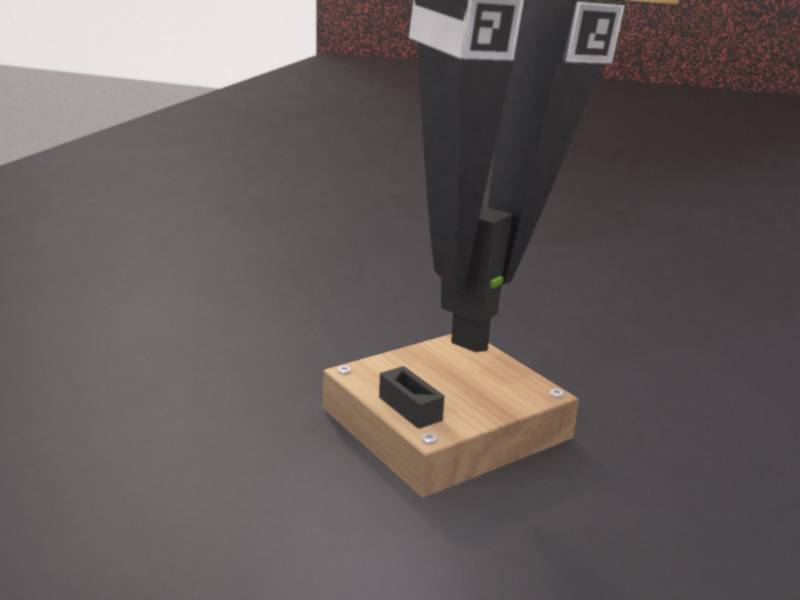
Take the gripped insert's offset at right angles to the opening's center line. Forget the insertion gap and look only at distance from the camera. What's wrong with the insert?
Too far from the camera.
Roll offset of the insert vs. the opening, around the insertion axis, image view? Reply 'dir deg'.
ccw 16
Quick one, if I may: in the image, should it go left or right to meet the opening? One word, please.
left
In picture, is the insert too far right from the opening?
Yes
